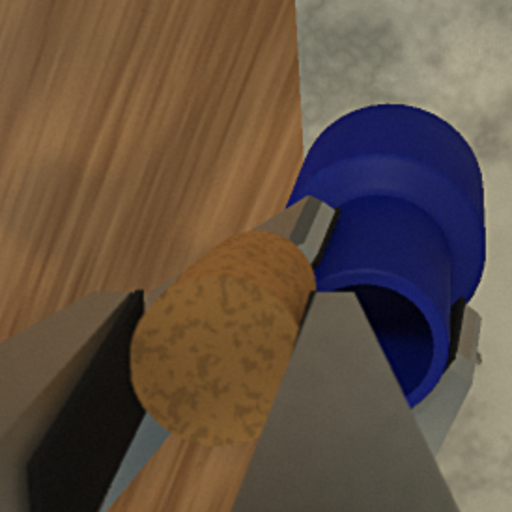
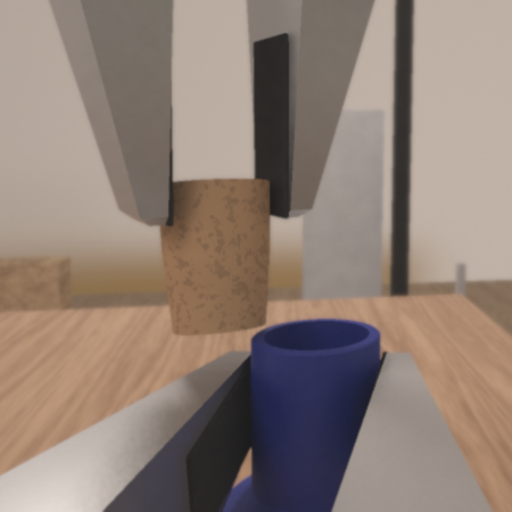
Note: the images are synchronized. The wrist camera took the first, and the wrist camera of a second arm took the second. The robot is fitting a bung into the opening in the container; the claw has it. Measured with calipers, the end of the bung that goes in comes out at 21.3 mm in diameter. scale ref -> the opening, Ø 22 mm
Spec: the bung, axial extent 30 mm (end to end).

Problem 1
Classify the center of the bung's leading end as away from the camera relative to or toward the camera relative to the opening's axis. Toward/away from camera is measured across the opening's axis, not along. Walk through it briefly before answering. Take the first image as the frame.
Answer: The first image: leading end at (256, 288), opening at (365, 347)
The second image: leading end at (220, 328), opening at (317, 334)
Let g be the gap along the axis, d the offset away from the first image's camera, and s the offset to the right in the first image
s ≈ -18.9 mm
In the first image it looks -6.3 mm out along the axis: 0.49 g + 0.86 d + 0.09 s = -6.3
In the second image it looks 2.2 mm out along the axis: 0.96 g - 0.27 d + 0.05 s = 2.2
Solving: g = 1.5 mm, d = -6.2 mm
So: toward

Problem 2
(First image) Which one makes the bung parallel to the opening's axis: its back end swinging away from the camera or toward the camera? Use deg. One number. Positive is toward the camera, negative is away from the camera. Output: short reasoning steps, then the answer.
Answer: Leading end at (256, 288)
30 mm back along its center line: (218, 360)
If it were straight, that would be at (215, 393)
The difference has a component of 31.0 px toward the camera
At about 6.91 px/mm, that's 31.0 / 6.91 = 4.5 mm
Its back end leans asin(4.5 / 30) = 9° that way, so its leading end points away from the camera
So: -9
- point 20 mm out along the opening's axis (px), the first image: (353, 418)
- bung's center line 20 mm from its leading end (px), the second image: (216, 232)
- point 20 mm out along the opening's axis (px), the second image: (317, 240)
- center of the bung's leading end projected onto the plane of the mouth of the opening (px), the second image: (220, 335)
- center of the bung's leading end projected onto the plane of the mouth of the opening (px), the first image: (258, 283)

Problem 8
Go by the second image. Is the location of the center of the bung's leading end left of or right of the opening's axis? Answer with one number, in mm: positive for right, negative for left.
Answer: -19.5

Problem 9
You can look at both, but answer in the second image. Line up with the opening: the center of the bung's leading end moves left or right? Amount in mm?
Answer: 19.5 mm right
